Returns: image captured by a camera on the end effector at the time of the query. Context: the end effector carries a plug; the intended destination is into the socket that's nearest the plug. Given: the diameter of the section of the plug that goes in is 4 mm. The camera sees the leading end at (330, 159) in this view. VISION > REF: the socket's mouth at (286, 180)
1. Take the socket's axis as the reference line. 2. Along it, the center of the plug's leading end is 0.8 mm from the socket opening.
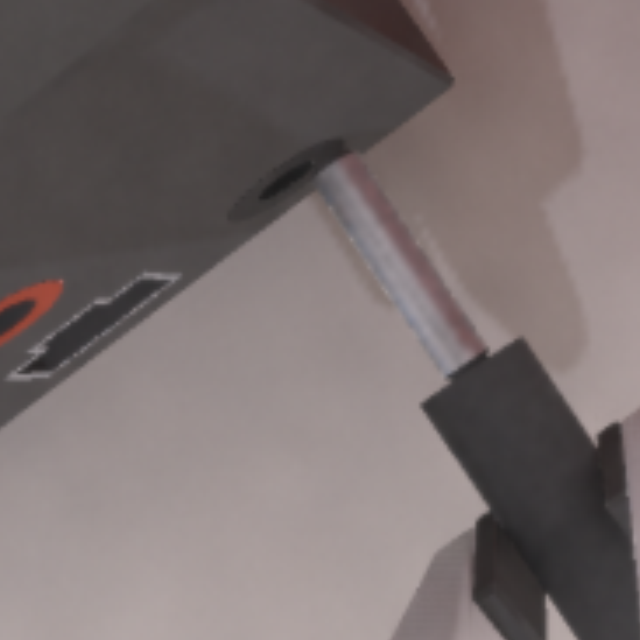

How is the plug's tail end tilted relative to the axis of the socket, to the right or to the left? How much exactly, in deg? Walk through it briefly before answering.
Leading end at (330, 159)
30 mm back along its center line: (563, 509)
If it were straight, that would be at (571, 504)
The difference has a component of 8.2 px to the left
At about 13.94 px/mm, that's 8.2 / 13.94 = 0.6 mm
Its tail end leans asin(0.6 / 30) = 1° that way, so its leading end points to the right
Answer: left, 1°
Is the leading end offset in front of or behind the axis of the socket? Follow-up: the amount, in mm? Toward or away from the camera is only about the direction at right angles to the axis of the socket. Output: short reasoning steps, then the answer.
Leading end at (330, 159), socket at (286, 180)
Gap along the axis ≈ 0.8 mm
Pushed straight in, it lands at (323, 150)
Its miss has a component of 2.9 px toward the viewer
Scale that way ≈ 3.08 px/mm
Offset = 2.9 / 3.08 = 0.9 mm
Answer: in front, 0.9 mm
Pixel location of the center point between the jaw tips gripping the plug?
(570, 500)
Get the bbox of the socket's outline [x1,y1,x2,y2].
[258, 160, 313, 200]
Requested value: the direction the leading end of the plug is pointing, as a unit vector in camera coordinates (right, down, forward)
[-0.56, -0.83, -0.06]
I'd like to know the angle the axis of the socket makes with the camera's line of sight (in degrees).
78°
